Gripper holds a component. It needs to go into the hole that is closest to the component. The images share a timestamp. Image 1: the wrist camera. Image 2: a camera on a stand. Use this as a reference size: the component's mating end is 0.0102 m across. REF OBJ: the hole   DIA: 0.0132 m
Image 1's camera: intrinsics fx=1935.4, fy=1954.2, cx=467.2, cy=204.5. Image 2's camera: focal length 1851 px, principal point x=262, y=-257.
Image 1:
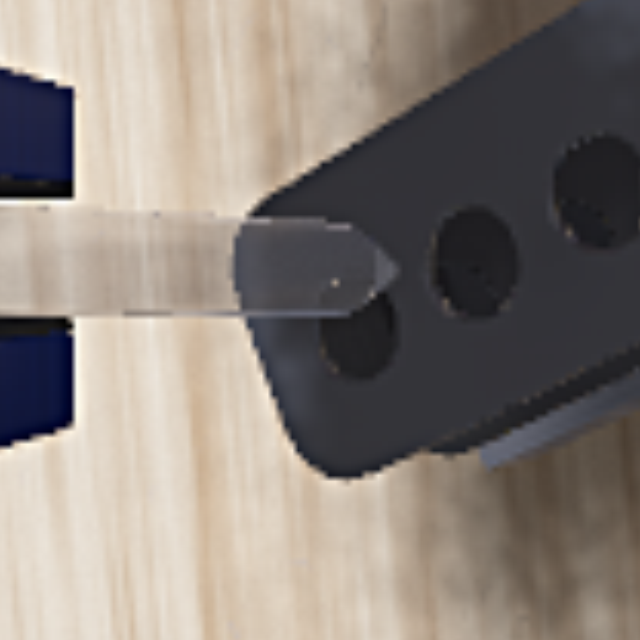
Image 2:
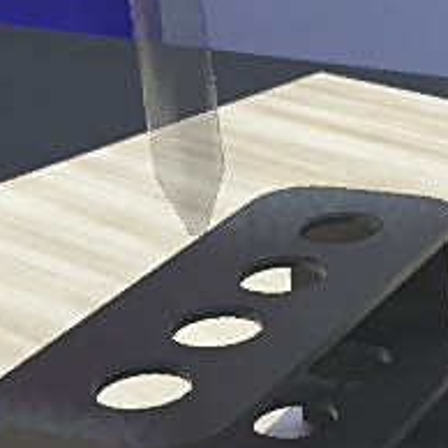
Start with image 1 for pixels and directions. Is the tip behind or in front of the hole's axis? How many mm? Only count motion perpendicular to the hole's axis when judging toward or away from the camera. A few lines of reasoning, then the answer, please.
Image 1: tip at x=387, y=270, hole at x=469, y=263
Image 2: tip at x=198, y=233, hole at x=216, y=324
Let g be the gap along the axis, d the offset away from image 1's camera, and s the offset downward in image 1
s ≈ -0.1 mm
In image 1 it looks 9.5 mm out along the axis: 0.56 g + 0.83 d = 9.5
In image 2 it looks 12.8 mm out along the axis: 0.92 g - 0.24 d - 0.31 s = 12.8
Solving: g = 14.3 mm, d = 1.8 mm
Answer: behind, 1.8 mm
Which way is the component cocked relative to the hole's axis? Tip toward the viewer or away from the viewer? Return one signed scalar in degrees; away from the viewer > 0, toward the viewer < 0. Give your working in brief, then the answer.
If it were straight, the component would be seen about 36° from end-on
It's seen about 36° from end-on
Its rear end leans 36 - 36 = 0°
Answer: 0
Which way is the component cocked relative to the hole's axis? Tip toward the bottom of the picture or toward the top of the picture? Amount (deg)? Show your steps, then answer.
Tip at x=387, y=270
50 mm back along its center line: x=71, y=262
If it were straight, that would be at x=73, y=299
The difference has a component of 37.0 px toward the top of the picture
At about 10.75 px/mm, that's 37.0 / 10.75 = 3.4 mm
Its rear end leans asin(3.4 / 50) = 4° that way, so its tip points toward the bottom of the picture
Answer: down, 4°
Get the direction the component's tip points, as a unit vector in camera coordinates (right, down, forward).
[0.56, 0.04, 0.83]
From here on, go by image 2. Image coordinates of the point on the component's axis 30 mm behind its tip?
x=170, y=28
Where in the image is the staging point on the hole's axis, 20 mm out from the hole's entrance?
x=204, y=191
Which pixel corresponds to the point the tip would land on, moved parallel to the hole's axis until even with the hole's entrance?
x=207, y=328
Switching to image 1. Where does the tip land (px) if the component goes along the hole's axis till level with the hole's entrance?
x=457, y=263
